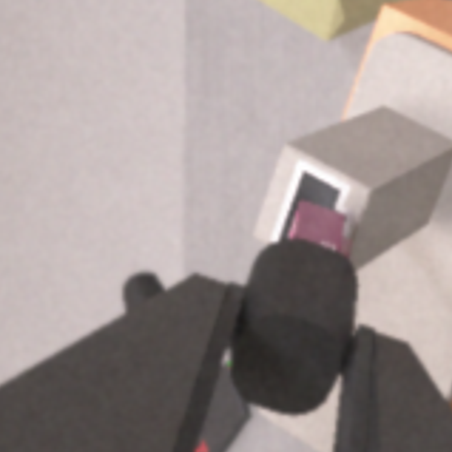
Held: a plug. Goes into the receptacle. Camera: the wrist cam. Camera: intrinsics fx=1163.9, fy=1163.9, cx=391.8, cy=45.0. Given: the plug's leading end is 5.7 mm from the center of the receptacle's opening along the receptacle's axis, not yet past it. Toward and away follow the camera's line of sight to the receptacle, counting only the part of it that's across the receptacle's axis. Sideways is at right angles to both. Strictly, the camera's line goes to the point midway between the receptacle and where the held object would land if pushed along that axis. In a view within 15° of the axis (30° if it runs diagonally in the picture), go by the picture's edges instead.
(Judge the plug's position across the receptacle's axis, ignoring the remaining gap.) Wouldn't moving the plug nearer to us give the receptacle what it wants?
No
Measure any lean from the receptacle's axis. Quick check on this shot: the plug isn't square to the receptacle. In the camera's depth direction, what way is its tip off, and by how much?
Away from the camera, 16°
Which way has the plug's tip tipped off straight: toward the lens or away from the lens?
Away from the lens, by 16°.
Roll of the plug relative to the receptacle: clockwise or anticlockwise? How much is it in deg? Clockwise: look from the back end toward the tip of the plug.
0°
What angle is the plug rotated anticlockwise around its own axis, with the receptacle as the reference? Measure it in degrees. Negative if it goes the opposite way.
0
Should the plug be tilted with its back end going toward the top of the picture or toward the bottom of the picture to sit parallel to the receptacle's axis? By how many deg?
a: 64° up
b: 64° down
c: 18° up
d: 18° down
c
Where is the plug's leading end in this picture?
[310, 242]
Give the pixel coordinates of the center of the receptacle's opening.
[309, 214]
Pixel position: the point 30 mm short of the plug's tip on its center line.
[289, 348]
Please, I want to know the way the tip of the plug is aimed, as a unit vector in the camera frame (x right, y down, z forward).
[0.02, -0.26, 0.97]
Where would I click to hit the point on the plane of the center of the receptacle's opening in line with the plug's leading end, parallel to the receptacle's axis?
[329, 232]
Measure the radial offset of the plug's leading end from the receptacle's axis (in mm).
4 mm
